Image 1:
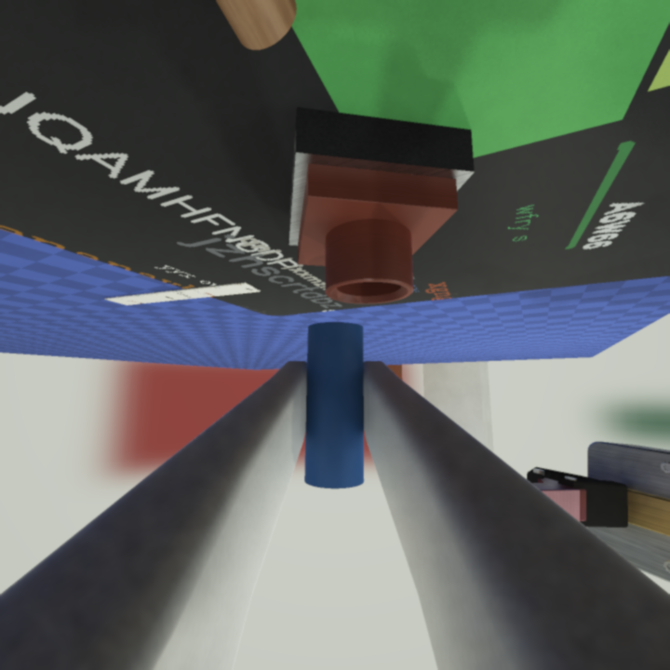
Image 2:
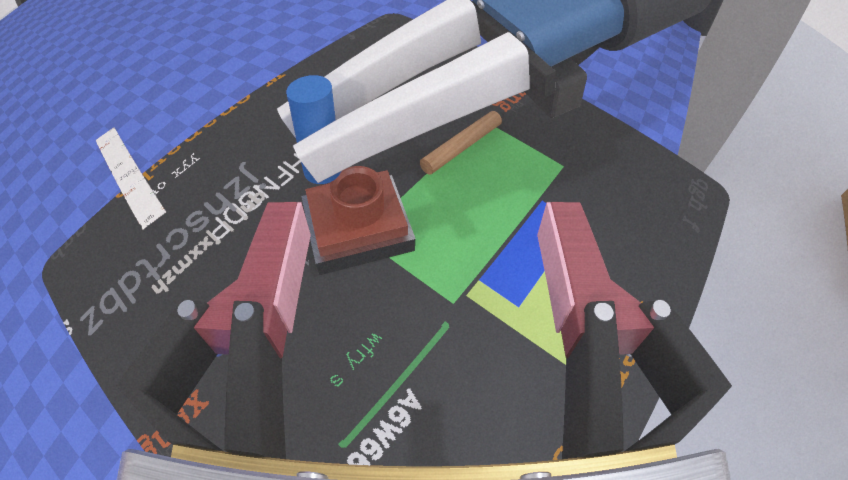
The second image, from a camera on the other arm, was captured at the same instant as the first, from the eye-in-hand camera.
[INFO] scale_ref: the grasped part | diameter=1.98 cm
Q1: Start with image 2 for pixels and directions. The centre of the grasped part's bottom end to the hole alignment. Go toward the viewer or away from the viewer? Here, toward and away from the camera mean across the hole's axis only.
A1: Toward

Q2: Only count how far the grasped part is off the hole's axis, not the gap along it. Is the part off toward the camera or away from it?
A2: away
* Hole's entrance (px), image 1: (368, 293)
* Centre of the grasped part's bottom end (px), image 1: (335, 327)
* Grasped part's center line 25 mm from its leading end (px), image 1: (334, 398)
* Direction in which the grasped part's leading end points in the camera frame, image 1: [0.01, -0.99, 0.17]
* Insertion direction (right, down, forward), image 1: [0.00, -0.99, 0.16]
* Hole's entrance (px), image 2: (356, 185)
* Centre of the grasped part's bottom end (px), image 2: (322, 169)
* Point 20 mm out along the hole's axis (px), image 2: (353, 159)
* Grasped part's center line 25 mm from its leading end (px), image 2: (316, 133)
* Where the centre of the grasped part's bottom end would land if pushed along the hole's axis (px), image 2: (324, 180)
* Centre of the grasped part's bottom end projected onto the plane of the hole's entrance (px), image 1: (335, 304)

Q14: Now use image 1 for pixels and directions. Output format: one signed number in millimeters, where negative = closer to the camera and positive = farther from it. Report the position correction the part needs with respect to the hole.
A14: -13.2

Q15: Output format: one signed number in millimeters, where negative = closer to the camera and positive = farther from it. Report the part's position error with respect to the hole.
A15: 13.2
